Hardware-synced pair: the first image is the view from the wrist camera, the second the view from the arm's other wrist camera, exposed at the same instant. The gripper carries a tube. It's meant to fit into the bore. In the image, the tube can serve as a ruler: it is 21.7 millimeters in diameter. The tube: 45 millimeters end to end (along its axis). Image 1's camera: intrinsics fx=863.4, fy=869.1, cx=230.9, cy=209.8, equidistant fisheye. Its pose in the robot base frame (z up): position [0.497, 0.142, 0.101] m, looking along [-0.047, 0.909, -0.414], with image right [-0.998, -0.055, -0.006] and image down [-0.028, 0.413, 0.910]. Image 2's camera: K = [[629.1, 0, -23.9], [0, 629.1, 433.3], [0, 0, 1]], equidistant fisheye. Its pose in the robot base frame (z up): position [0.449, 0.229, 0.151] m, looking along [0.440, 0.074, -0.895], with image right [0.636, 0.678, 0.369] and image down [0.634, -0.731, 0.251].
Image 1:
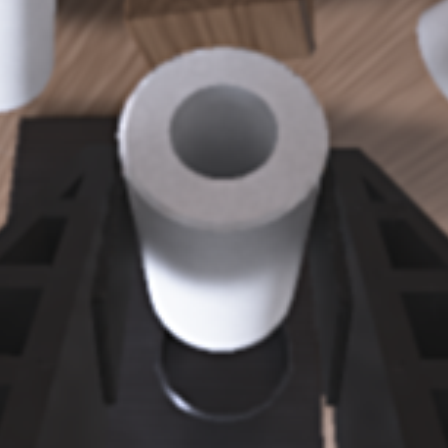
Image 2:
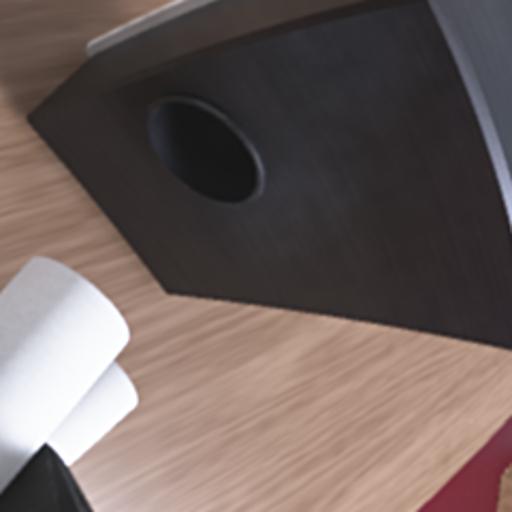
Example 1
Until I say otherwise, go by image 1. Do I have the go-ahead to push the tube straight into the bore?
Yes. It's lined up and straight, so slide it straight in.
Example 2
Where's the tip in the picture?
[222, 279]
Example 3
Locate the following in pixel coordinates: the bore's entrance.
[224, 350]
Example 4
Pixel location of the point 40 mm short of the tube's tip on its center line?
[223, 155]
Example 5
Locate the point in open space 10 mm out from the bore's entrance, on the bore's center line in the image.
[225, 335]
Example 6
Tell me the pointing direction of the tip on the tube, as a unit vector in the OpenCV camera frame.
[-0.01, 0.41, 0.91]
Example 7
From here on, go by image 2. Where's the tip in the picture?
[77, 301]
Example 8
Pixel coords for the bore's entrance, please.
[201, 154]
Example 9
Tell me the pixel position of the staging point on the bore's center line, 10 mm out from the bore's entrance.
[173, 185]
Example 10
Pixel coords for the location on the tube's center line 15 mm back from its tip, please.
[22, 365]
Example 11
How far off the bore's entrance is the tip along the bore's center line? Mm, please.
40.6 mm
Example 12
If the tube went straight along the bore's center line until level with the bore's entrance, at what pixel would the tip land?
[203, 157]
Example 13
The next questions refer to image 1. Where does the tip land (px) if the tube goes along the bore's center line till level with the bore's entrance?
[221, 350]
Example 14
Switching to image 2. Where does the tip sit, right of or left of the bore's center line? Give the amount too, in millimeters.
right, 0.6 mm
